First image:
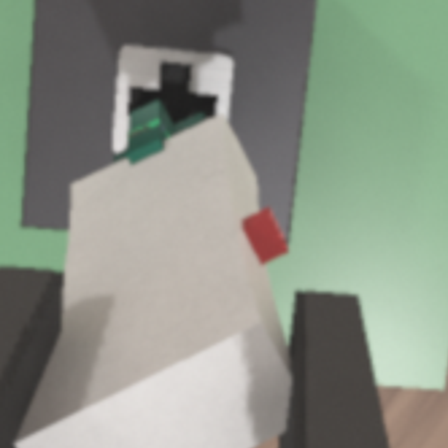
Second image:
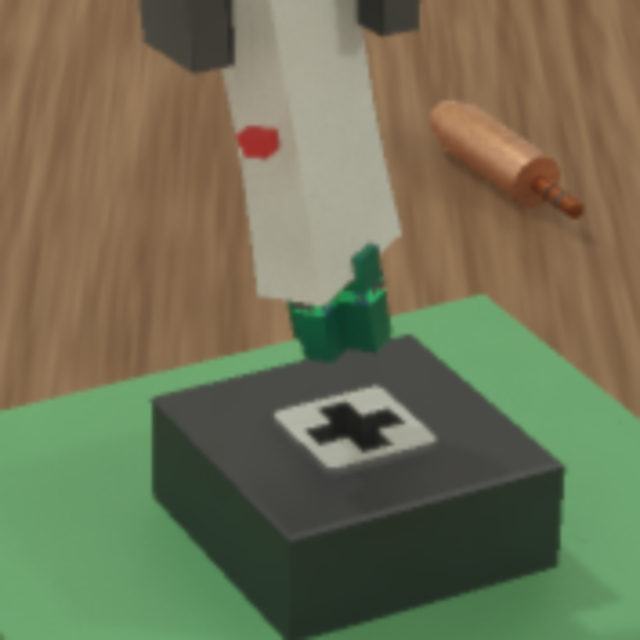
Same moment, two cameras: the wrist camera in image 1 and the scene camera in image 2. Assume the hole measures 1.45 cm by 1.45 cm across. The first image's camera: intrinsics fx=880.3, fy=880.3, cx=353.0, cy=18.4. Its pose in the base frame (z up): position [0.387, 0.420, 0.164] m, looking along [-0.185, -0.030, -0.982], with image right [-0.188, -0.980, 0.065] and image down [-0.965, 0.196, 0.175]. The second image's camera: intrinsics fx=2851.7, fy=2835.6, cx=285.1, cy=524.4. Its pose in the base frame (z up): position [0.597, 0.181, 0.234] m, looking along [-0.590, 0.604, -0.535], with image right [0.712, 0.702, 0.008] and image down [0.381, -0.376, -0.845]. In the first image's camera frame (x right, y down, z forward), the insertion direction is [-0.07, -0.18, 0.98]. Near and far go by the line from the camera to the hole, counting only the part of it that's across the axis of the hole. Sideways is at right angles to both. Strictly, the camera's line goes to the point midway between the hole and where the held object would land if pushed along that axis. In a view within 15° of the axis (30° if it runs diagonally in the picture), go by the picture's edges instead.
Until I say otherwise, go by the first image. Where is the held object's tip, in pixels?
(166, 145)

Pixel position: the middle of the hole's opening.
(172, 105)

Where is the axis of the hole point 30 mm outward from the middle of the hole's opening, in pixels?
(141, 168)

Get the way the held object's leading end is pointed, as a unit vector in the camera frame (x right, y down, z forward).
[-0.20, -0.26, 0.94]

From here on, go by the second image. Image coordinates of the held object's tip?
(343, 339)

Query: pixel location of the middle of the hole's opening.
(354, 426)

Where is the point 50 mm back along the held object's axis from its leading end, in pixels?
(288, 21)

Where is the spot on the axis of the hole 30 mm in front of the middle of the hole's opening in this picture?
(359, 243)

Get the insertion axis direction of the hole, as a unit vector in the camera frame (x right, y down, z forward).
[-0.01, 0.84, 0.54]

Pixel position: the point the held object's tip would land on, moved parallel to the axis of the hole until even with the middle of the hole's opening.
(341, 421)

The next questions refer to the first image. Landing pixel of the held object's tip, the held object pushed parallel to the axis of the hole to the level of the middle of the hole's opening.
(178, 118)

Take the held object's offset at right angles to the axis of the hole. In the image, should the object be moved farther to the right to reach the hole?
No

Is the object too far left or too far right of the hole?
right

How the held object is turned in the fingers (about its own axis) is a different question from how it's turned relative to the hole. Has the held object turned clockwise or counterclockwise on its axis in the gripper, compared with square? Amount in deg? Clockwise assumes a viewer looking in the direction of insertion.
Counterclockwise, 30°

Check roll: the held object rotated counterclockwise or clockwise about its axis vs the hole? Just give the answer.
Counterclockwise

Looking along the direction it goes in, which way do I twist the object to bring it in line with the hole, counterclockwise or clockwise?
Twist it 30° clockwise.

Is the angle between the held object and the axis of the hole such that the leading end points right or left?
Left

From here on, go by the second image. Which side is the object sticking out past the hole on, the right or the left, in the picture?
left
